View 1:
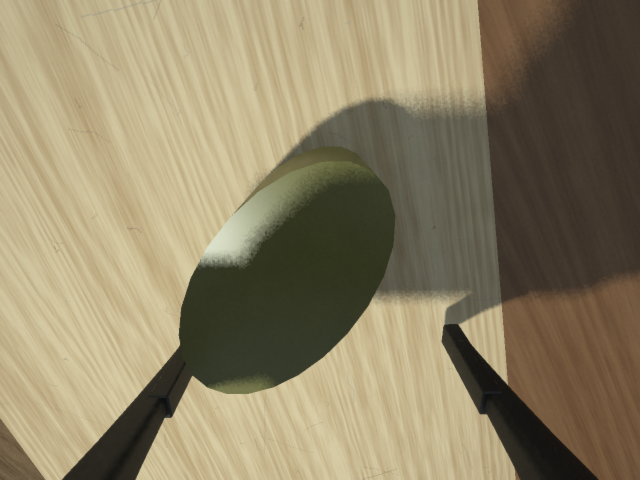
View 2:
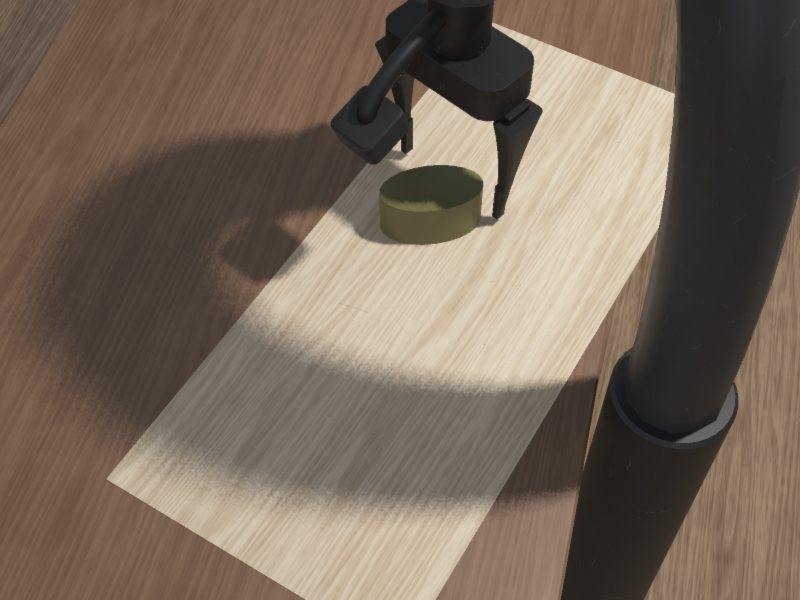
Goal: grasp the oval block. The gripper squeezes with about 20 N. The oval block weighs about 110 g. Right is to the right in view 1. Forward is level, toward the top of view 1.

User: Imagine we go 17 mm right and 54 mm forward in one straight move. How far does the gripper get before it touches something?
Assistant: About 16 mm
